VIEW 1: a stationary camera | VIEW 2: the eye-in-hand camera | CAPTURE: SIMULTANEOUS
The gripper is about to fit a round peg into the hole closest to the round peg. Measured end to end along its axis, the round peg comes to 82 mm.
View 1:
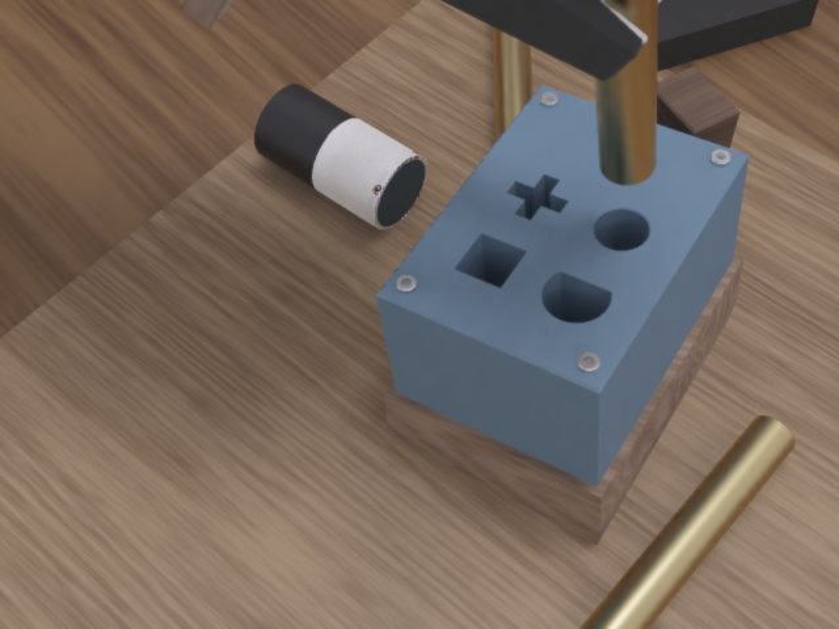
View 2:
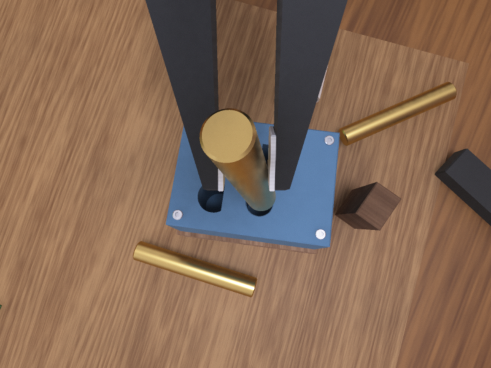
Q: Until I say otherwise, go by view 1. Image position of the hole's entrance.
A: (621, 228)
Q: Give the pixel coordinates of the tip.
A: (627, 164)
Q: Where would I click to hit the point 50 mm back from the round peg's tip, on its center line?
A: (624, 9)
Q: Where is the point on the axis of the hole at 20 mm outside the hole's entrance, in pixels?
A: (623, 171)
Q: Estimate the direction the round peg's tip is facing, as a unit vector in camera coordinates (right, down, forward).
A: [0.16, 0.50, 0.85]
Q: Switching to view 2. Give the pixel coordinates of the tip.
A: (261, 196)
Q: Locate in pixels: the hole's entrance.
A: (259, 202)
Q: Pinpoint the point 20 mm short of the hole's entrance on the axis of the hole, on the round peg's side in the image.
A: (261, 195)
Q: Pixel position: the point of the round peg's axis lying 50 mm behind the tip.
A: (246, 169)
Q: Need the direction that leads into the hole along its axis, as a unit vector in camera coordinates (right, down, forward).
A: [0.00, 0.21, 0.98]
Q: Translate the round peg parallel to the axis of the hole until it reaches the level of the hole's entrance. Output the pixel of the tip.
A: (259, 204)
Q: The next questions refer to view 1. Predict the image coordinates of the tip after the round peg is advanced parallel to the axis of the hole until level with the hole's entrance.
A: (624, 229)
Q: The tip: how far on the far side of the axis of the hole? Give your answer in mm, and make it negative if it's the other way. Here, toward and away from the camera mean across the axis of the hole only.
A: 0
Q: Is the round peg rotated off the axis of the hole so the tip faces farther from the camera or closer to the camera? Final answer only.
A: Farther
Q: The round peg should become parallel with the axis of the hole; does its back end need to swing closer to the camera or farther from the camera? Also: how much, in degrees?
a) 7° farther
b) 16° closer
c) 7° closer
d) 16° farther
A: a
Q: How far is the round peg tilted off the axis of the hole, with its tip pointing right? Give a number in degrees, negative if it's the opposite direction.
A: 2
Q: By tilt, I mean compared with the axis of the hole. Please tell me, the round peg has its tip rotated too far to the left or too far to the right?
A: Too far to the right.
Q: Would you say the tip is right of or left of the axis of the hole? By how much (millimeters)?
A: Right, 1 mm
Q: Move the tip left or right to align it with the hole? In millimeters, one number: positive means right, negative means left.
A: -1
